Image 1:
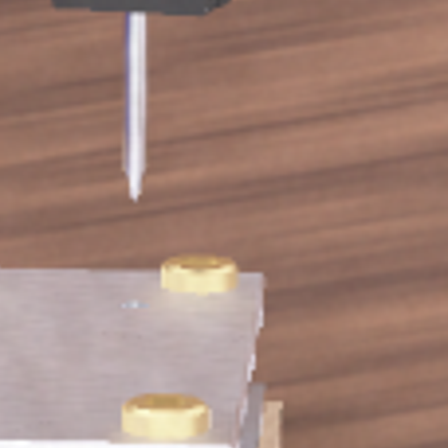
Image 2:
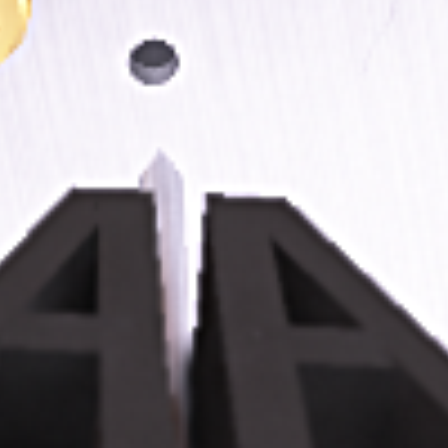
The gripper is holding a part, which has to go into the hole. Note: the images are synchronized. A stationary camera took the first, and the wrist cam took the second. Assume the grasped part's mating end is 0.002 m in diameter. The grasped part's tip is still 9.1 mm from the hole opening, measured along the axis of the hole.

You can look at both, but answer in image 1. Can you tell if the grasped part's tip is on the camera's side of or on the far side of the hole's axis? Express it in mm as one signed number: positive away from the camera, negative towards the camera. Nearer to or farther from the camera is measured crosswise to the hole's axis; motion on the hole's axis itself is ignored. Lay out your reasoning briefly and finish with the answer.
Image 1: tip at (135, 199), hole at (135, 305)
Image 2: tip at (159, 151), hole at (153, 62)
Let g be the gap along the axis, d the offset away from image 1's camera, and s the offset to the right in image 1
s ≈ 0.0 mm
In image 1 it looks 8.8 mm out along the axis: 0.98 g + 0.22 d = 8.8
In image 2 it looks 0.2 mm across the axis (right is positive): -0.98 d - 0.21 s = 0.2
Solving: g = 9.0 mm, d = -0.2 mm
Answer: -0.2
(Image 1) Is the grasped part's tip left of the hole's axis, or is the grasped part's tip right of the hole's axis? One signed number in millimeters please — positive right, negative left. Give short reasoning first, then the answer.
Tip at (135, 199), hole at (135, 305)
Gap along the axis ≈ 9.1 mm
Pushed straight in, it lands at (134, 305)
Its miss has a component of 0.4 px left
Scale that way ≈ 11.9 px/mm
Offset = 0.4 / 11.9 = 0.0 mm
Answer: 0.0
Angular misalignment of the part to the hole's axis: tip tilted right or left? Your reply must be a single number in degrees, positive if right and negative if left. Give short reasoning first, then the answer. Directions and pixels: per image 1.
Tip at (135, 199)
10 mm back along its center line: (135, 82)
If it were straight, that would be at (135, 82)
The difference has a component of 0.4 px left
At about 11.93 px/mm, that's 0.4 / 11.93 = 0.0 mm
Its back end leans asin(0.0 / 10) = 0° that way
Answer: 0
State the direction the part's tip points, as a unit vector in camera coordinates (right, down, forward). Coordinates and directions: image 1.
[0.00, 1.00, 0.06]
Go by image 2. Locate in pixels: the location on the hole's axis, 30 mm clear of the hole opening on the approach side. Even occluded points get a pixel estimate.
(164, 413)
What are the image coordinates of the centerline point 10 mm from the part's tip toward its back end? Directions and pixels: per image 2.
(164, 266)
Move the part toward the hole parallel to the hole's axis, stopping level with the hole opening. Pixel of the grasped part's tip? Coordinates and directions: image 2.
(156, 62)
